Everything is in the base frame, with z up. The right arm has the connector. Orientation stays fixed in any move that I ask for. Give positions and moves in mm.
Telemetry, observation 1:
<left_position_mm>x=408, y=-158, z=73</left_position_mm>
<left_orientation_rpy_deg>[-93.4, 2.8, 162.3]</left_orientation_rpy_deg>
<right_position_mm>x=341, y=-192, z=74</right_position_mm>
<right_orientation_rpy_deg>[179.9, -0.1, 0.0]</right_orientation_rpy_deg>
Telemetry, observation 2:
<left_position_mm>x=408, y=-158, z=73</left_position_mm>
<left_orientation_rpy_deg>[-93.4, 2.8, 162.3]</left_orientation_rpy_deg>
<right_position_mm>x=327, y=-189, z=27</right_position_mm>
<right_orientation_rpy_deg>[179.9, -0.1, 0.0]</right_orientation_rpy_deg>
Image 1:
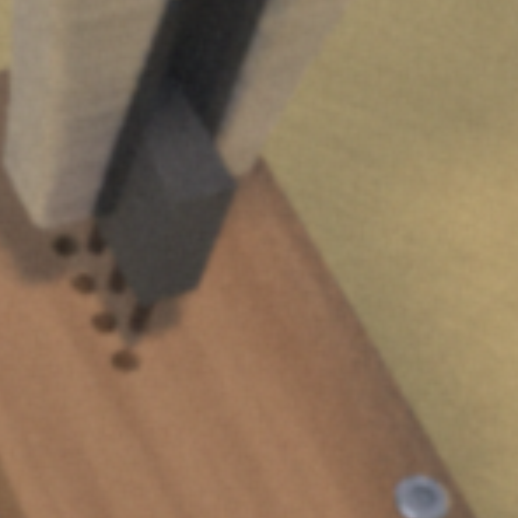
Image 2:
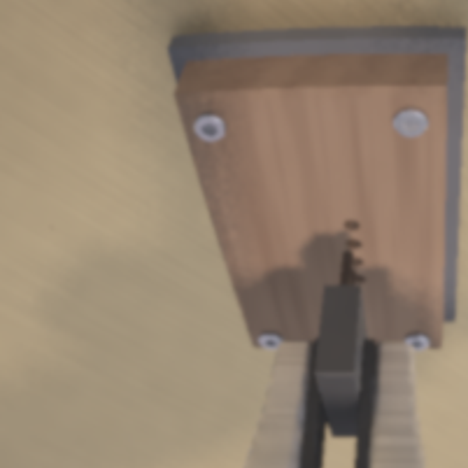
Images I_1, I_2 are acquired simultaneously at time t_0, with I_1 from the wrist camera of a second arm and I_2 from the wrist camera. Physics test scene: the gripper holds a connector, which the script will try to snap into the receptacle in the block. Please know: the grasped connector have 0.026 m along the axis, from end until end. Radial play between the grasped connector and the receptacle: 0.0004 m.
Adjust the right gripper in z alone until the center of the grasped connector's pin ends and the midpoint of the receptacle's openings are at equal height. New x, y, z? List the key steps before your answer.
Now at x=327, y=-189, z=27
Move by x=0, y=0, z=-6
x: 327 + 0 = 327
y: -189 + 0 = -189
z: 27 - 6 = 21
=> x=327, y=-189, z=21
